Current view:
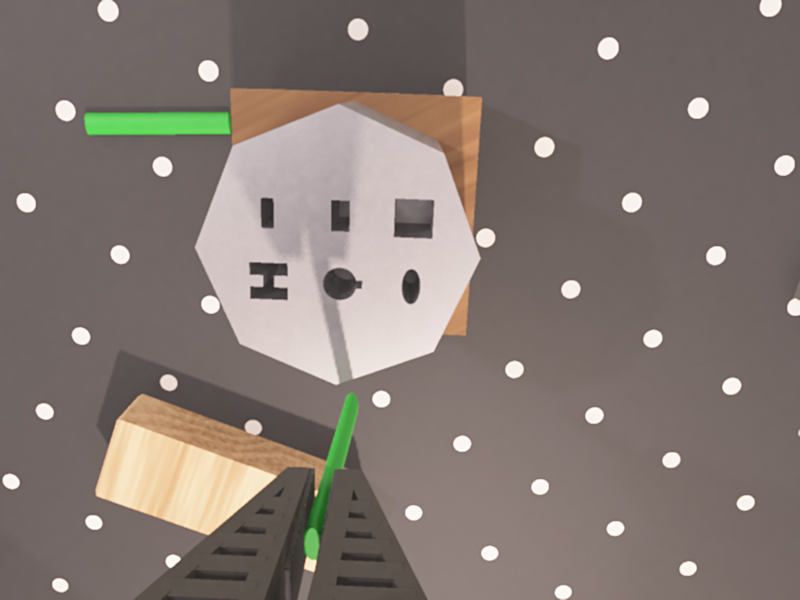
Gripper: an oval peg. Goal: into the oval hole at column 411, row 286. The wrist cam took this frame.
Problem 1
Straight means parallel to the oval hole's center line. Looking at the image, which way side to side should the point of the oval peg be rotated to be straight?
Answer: Left
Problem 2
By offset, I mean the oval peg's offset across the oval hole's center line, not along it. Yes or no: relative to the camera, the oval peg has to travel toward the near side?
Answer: Yes
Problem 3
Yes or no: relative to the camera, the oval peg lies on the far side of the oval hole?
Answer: Yes
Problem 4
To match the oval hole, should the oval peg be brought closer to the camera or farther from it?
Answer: Closer
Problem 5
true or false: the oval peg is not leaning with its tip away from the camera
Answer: true
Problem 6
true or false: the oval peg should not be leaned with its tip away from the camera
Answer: false
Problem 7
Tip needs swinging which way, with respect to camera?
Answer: Away from the camera.
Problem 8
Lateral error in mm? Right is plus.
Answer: -10.8 mm
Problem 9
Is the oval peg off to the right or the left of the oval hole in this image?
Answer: The left
